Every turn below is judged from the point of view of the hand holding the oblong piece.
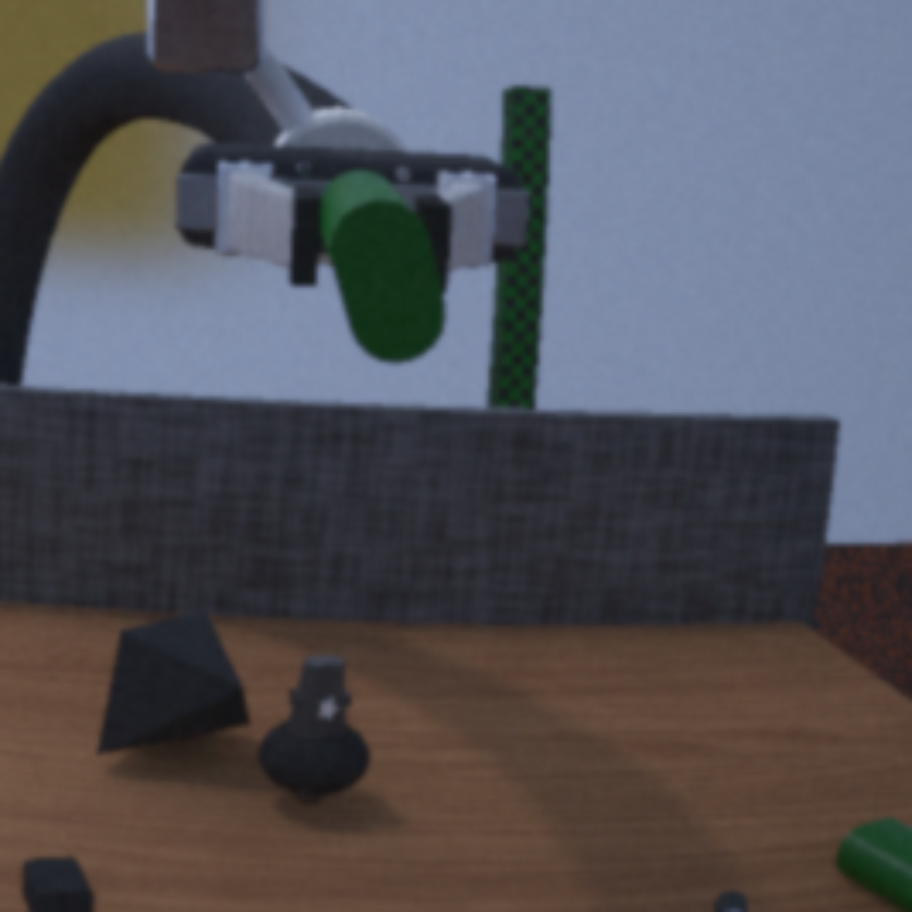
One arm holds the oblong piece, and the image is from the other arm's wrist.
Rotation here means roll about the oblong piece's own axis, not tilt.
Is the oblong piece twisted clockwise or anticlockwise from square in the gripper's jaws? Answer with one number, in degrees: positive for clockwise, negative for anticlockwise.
18
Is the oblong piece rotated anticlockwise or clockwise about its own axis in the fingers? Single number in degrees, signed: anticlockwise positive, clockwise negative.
-18
